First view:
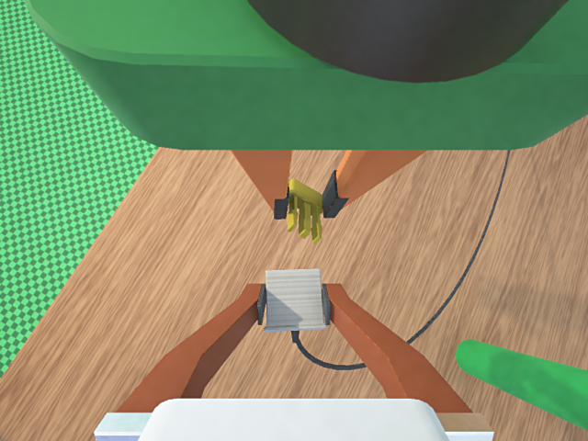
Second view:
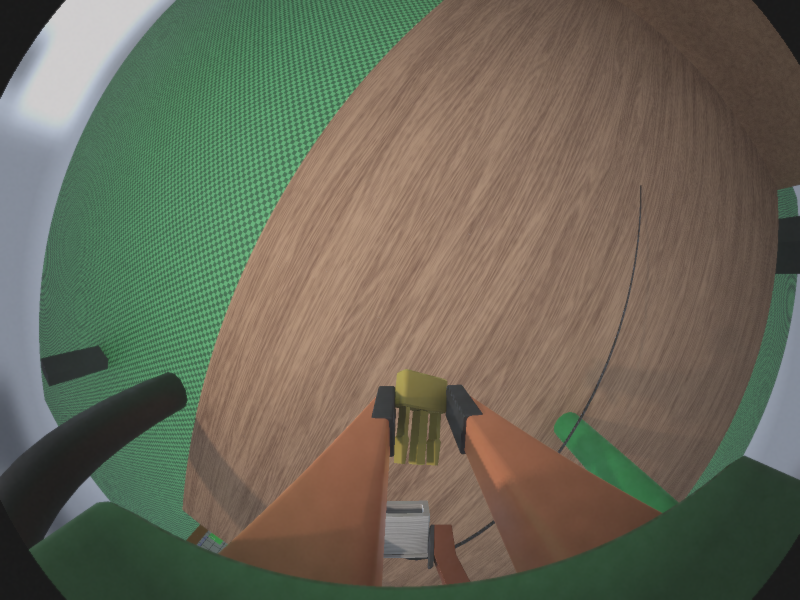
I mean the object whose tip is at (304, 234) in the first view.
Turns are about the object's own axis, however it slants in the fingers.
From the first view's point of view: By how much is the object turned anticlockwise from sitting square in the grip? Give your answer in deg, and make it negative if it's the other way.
-32
